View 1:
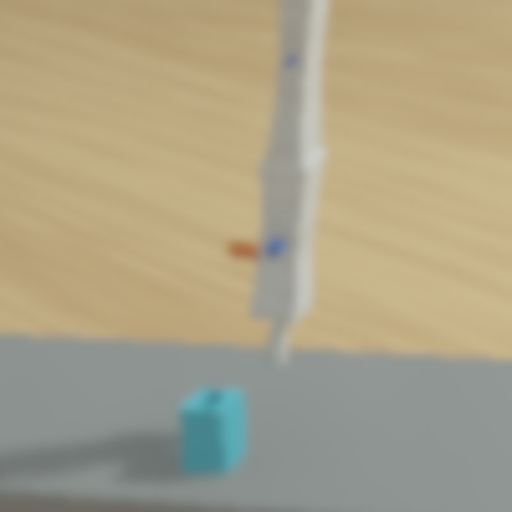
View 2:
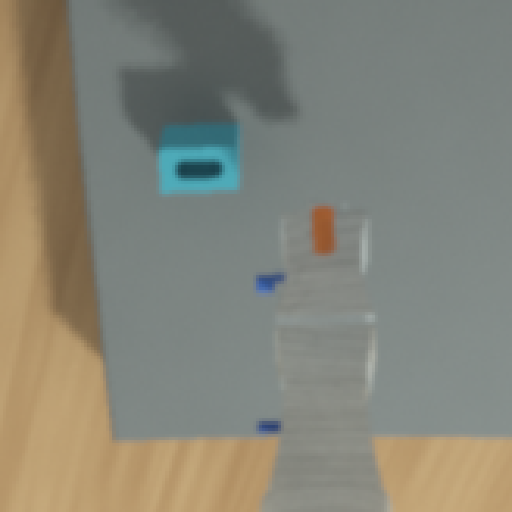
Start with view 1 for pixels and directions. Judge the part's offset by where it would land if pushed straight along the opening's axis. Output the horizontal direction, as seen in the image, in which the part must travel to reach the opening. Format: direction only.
left
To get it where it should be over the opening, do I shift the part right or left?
left
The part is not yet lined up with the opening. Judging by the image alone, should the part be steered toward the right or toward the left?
Toward the left
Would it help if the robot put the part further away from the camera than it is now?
No
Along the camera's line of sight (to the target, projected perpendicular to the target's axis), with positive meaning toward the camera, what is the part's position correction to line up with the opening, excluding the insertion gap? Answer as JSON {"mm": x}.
{"mm": 10.1}
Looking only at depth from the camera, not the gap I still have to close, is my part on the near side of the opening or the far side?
It's on the far side.
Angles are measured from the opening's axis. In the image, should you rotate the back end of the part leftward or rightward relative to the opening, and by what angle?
Leftward, 5.8°
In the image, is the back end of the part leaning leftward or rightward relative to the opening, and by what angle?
Rightward, 5.8°
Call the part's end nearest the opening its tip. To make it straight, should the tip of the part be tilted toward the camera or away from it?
The tip should be tilted 3.1° toward the camera.
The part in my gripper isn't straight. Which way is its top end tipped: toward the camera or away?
Toward the camera.
